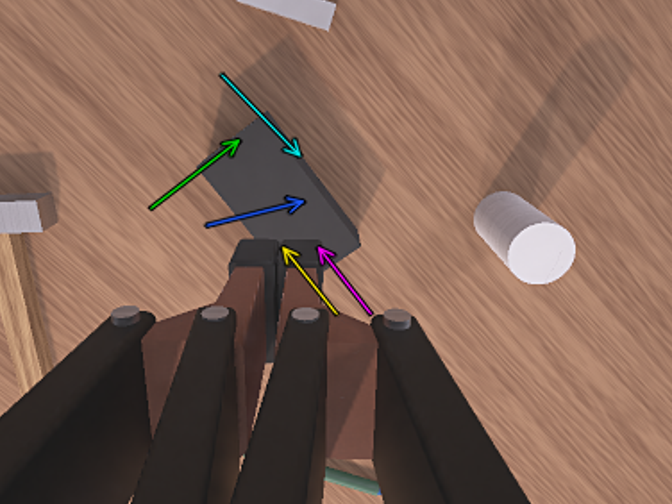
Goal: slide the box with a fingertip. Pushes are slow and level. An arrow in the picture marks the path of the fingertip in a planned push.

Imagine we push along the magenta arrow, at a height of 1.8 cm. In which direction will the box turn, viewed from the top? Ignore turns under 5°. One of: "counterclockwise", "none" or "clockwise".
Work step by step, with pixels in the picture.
The push goes from [370, 313] to [319, 248].
In the picture, it goes mostly up.
The center of mass is at [282, 200].
The push's line passes through the center of mass.
Pushing up, through the center of mass, slides it with almost no turn.
Answer: none
